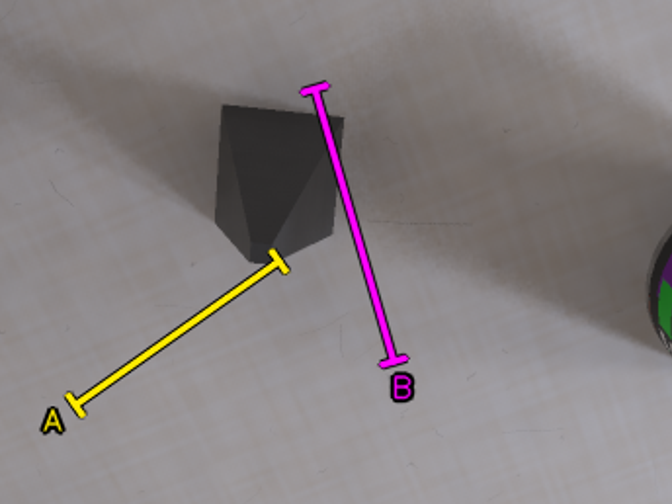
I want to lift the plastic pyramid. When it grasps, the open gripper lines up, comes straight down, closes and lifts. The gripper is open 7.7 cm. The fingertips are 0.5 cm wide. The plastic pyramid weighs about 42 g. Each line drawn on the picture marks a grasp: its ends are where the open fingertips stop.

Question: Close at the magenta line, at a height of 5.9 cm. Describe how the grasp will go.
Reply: The fingers miss it, and close on air.
